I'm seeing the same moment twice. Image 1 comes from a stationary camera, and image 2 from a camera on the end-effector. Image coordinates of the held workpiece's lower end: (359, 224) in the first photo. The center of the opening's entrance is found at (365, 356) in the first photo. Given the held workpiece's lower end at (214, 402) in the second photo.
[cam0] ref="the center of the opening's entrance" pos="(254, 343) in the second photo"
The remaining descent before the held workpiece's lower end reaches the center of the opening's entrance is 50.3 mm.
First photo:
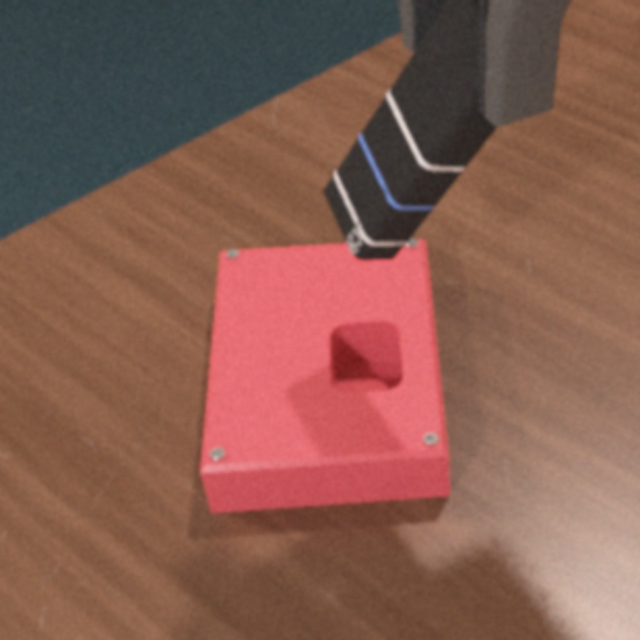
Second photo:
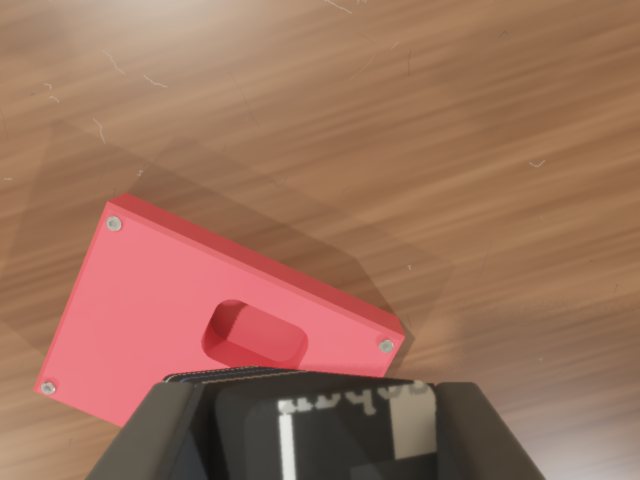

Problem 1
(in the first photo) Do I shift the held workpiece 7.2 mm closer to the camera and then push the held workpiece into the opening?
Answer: Not yet. Swing the held workpiece's tail end 30° left and 13° farther from the camera, pivoting on its leading end. Roll it 26° clockwise, as seen from its tail end. Then make that move, and push it straight in.
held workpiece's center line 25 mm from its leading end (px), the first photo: (396, 173)
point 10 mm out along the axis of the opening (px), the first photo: (363, 334)
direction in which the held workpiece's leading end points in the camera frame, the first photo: [-0.53, 0.45, 0.72]
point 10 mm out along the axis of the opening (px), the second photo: (251, 355)
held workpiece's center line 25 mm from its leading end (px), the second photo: (237, 411)
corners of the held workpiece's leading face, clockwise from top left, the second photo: (160, 376), (261, 366), (265, 426), (163, 441)
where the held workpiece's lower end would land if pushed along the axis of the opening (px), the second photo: (238, 330)
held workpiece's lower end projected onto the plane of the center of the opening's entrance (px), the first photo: (370, 342)

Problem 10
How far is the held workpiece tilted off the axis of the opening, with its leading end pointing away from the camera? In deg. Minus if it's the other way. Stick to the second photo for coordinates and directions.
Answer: 30
